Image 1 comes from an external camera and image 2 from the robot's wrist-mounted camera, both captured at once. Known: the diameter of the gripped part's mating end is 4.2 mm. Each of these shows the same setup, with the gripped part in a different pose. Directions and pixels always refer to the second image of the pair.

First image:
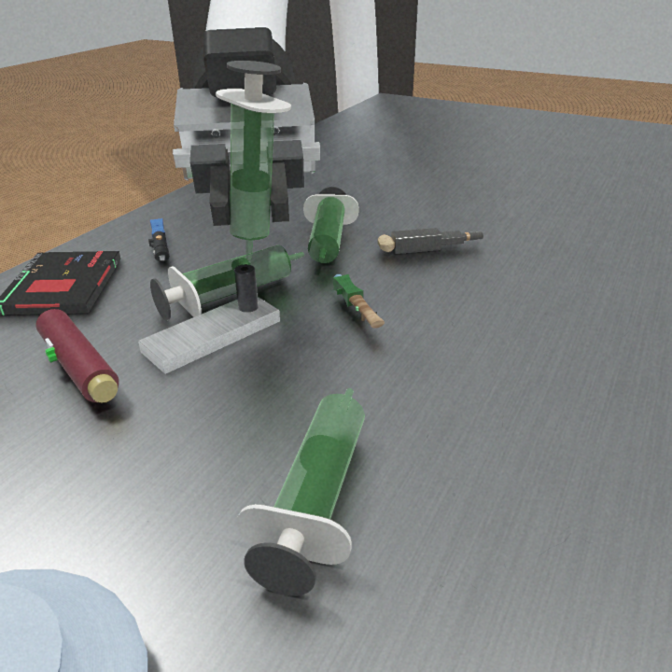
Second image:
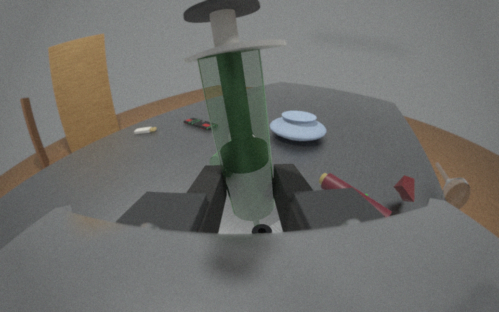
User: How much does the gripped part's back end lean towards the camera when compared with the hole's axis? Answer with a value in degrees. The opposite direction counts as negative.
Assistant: 1
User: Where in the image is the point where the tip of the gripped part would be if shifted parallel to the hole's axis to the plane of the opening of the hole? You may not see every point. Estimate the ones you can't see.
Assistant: (256, 231)
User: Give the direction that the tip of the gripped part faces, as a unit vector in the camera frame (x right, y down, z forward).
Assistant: [0.13, 0.86, 0.50]

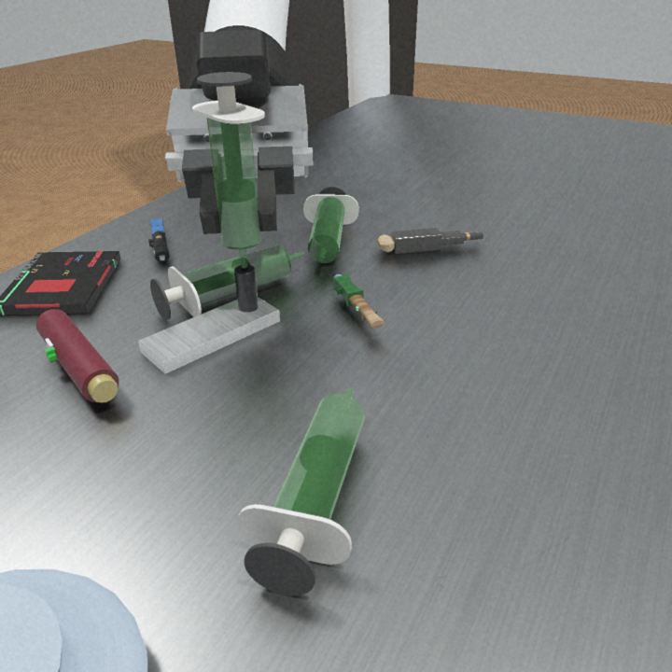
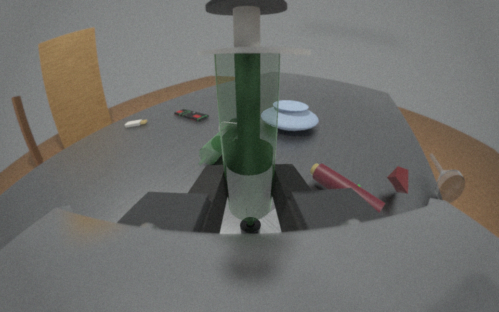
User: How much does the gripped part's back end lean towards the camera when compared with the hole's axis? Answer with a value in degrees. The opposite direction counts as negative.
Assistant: 0
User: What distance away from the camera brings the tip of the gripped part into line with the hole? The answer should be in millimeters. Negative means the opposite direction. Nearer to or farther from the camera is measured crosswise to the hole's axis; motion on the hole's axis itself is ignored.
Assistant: 0
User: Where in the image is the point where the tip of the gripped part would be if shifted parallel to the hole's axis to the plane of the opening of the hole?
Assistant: (250, 224)
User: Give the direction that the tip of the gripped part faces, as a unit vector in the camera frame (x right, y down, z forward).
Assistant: [0.02, 0.84, 0.54]

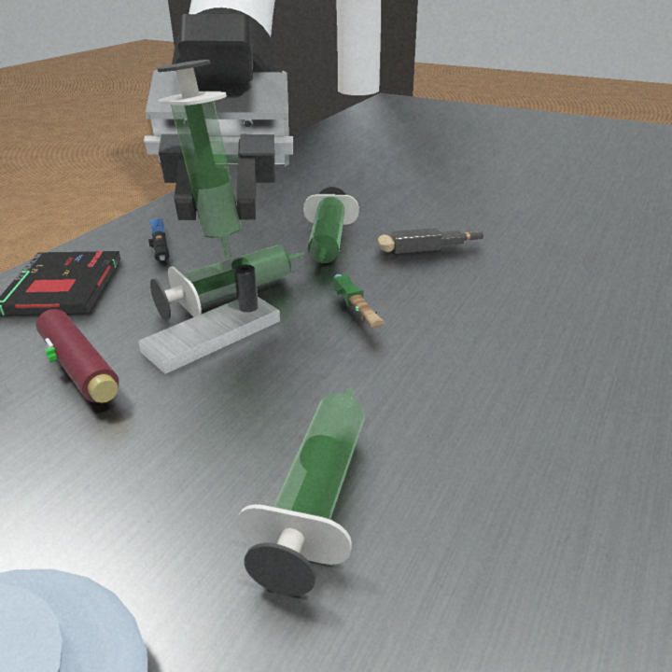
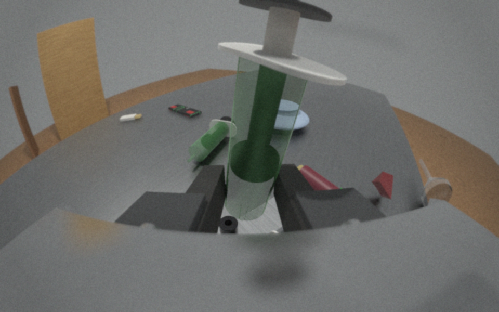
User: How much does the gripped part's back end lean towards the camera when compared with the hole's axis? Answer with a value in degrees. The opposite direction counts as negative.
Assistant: 6
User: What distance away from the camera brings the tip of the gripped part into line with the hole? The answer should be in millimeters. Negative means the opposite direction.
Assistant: 2
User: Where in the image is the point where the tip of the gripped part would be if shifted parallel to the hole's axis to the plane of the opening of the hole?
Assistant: (242, 224)
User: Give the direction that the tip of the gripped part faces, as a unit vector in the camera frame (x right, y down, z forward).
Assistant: [-0.14, 0.76, 0.64]

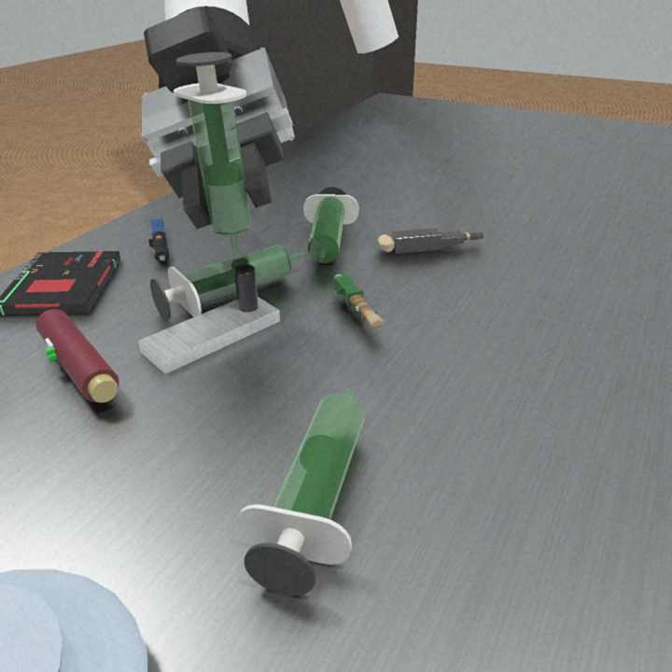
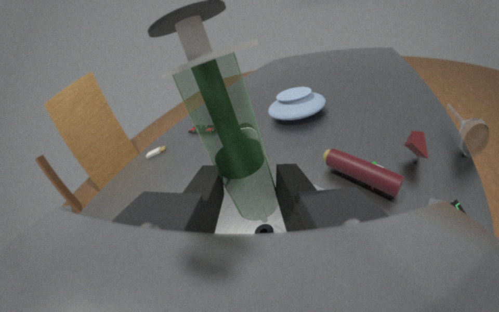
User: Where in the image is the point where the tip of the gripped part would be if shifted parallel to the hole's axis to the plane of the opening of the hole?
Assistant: (269, 229)
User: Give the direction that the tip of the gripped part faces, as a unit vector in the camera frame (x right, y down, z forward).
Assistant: [0.28, 0.79, 0.55]
